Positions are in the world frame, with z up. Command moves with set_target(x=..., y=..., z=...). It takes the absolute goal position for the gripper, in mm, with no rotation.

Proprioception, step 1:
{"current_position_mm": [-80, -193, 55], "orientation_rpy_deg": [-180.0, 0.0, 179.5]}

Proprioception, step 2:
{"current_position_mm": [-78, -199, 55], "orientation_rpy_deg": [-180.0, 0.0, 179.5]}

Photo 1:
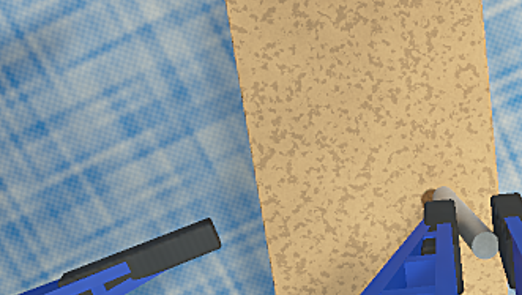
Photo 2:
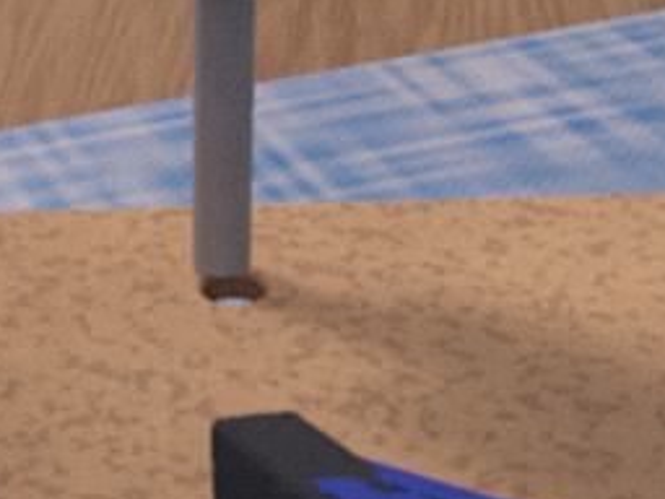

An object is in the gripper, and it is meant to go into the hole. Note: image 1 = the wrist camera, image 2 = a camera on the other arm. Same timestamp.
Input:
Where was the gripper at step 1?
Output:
[-80, -193, 55]
